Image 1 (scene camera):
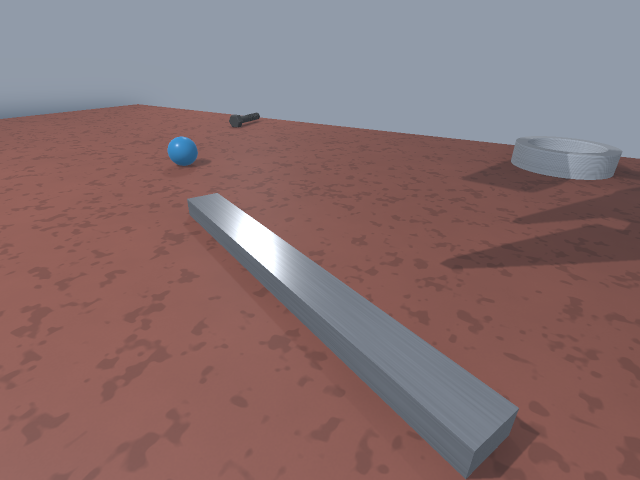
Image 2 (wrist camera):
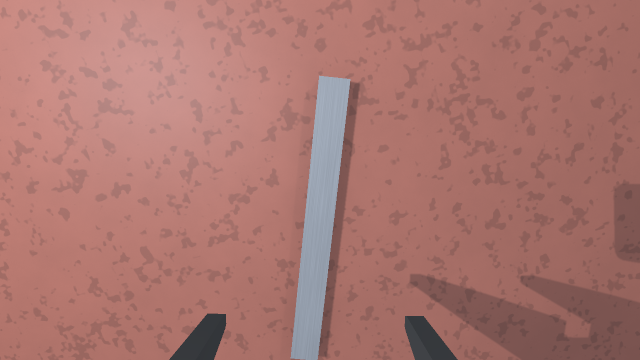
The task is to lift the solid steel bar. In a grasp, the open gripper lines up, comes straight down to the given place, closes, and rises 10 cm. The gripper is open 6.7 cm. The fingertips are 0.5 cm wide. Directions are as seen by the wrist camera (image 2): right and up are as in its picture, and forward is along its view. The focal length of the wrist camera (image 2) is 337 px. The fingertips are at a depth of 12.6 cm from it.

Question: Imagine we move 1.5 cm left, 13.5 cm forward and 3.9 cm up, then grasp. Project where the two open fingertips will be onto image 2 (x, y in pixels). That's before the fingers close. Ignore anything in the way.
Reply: (255, 196) and (341, 197)

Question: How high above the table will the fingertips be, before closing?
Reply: 1.5 cm

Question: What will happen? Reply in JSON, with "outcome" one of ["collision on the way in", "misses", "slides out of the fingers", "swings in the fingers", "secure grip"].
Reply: {"outcome": "misses"}

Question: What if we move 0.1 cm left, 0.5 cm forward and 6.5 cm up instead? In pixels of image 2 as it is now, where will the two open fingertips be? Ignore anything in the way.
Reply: (226, 147) and (398, 149)

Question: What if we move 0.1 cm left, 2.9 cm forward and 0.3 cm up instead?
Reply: (241, 286) and (387, 287)

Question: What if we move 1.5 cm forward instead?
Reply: (236, 303) and (395, 305)

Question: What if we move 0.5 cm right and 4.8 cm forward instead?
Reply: (262, 280) and (392, 282)

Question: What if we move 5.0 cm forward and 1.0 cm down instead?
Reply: (252, 297) and (380, 299)

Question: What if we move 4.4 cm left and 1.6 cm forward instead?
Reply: (133, 303) and (292, 305)
